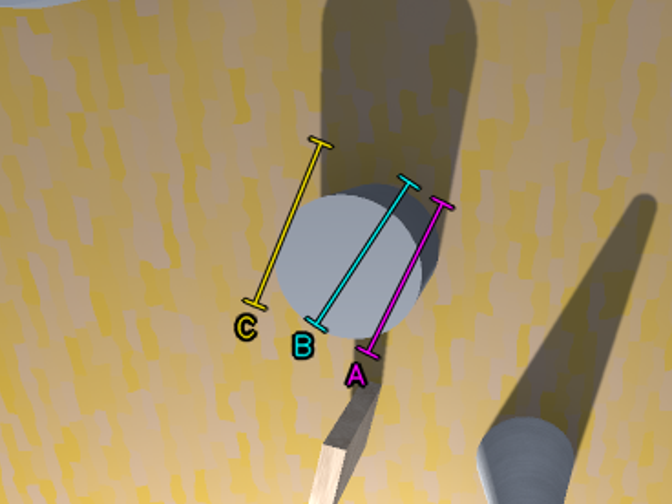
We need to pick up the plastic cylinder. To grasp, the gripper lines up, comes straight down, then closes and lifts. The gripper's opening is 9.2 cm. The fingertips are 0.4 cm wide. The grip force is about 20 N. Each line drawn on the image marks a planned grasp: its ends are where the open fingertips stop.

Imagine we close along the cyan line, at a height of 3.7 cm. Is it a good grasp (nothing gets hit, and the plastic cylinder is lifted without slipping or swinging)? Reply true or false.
true
